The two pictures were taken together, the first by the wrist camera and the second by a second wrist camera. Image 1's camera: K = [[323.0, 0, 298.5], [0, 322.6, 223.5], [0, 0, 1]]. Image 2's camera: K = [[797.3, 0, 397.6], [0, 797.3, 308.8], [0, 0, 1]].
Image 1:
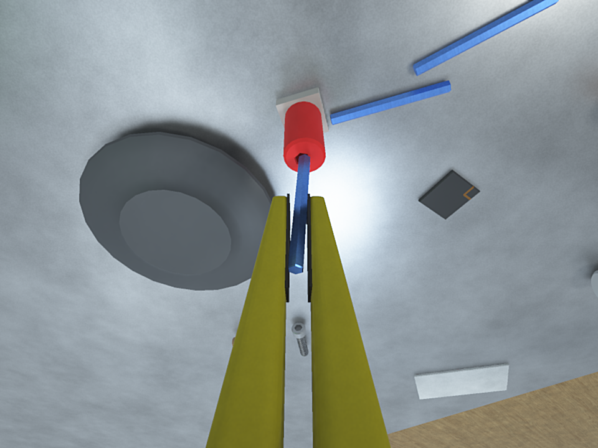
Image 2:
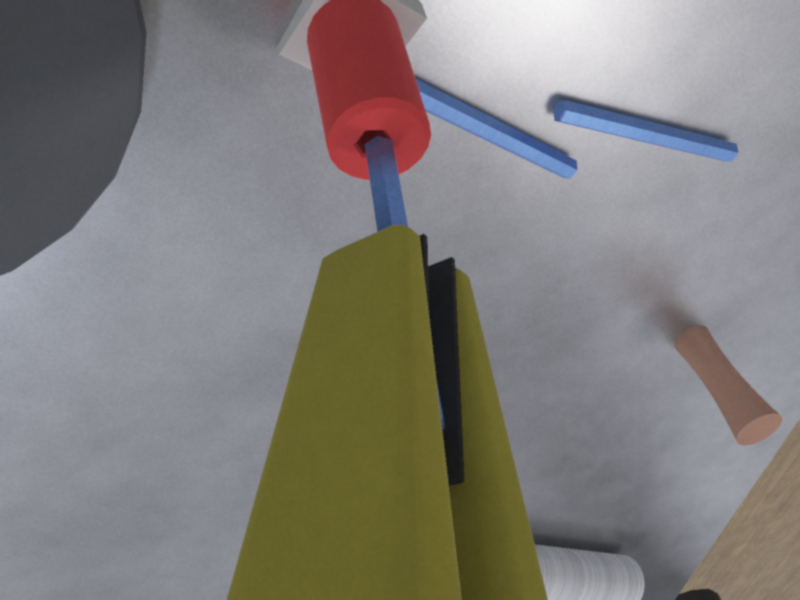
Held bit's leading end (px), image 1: (304, 158)
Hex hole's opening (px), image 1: (302, 159)
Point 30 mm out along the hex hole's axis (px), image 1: (303, 204)
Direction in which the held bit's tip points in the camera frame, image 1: [0.06, -0.74, 0.67]
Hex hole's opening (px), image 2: (373, 143)
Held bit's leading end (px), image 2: (379, 147)
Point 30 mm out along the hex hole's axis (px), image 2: (403, 265)
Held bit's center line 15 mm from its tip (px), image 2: (388, 202)
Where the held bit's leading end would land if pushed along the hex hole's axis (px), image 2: (379, 146)
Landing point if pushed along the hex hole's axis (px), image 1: (304, 158)
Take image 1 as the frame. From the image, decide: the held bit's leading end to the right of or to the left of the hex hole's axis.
Right
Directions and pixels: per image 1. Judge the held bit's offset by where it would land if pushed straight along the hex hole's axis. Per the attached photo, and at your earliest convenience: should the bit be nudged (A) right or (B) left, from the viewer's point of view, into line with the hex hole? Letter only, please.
B
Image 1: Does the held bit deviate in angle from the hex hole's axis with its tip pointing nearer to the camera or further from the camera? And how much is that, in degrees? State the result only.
1° nearer
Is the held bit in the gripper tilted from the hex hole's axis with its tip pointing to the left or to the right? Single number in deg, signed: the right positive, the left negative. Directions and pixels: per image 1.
4
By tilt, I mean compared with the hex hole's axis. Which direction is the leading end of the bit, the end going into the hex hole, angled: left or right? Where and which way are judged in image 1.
right
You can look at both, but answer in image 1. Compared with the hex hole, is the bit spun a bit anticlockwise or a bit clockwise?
clockwise
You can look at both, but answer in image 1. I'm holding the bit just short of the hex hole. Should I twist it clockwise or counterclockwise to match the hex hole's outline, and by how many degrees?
Counterclockwise, 17 degrees.
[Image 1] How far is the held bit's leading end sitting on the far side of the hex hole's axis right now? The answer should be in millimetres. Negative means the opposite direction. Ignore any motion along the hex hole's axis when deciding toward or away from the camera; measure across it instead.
0
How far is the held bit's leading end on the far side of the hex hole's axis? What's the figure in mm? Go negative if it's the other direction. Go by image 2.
1
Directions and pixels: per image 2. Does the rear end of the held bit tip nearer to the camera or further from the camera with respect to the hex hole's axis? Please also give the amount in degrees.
3° nearer
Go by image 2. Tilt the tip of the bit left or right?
Left
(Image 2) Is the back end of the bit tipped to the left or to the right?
left
